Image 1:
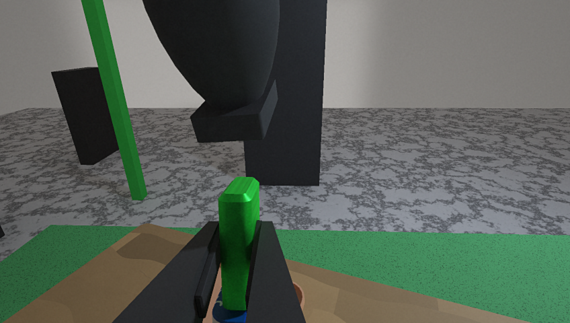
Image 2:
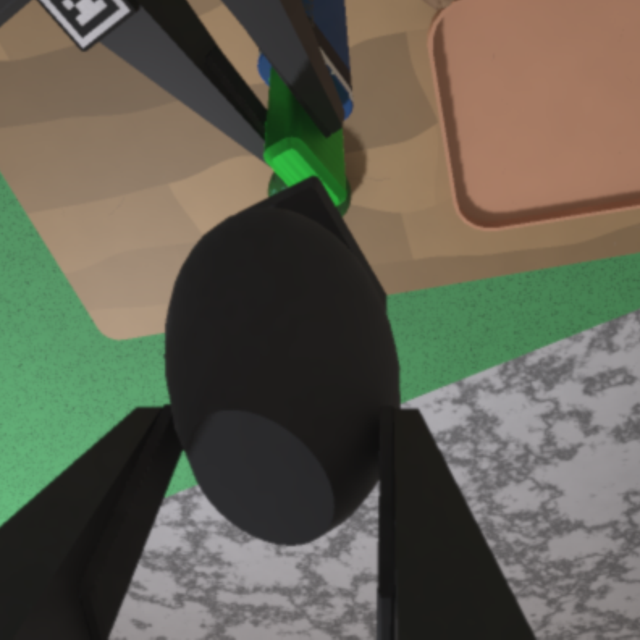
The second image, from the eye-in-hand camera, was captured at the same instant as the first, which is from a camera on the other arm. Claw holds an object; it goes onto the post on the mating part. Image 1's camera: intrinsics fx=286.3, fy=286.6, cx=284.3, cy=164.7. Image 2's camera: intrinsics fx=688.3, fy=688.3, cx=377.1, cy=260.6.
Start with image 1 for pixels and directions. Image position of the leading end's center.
(242, 118)
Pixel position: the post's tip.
(240, 184)
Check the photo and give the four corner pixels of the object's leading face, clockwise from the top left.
(227, 102), (278, 98), (264, 140), (196, 143)
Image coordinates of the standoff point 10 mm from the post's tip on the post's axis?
(239, 156)
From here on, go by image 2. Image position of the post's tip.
(306, 181)
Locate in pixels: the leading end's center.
(314, 257)
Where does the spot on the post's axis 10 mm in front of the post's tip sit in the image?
(306, 208)
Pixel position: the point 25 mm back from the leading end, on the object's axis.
(301, 312)
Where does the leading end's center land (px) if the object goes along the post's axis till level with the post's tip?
(313, 192)
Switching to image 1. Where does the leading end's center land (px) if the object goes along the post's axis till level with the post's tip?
(243, 181)
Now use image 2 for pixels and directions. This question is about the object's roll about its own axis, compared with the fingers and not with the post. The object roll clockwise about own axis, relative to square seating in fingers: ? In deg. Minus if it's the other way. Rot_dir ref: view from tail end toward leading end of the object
-27
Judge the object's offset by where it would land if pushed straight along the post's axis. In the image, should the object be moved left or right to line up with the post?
Left
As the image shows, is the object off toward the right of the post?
Yes
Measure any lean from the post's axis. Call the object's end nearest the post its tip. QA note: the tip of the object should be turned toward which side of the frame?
Left
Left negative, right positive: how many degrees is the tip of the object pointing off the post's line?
6°
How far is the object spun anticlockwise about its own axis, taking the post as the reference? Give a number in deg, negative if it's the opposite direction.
-5
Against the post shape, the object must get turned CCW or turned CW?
CCW
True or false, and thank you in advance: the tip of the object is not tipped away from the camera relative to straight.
False
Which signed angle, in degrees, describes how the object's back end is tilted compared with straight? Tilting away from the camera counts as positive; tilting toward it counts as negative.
-20°
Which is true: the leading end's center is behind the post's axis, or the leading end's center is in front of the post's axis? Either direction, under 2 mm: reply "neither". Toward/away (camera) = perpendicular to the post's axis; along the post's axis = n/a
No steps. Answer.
Behind
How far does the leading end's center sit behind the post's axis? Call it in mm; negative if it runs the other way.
3.5
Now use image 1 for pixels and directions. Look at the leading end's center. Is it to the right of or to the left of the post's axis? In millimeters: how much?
Right, 1.3 mm
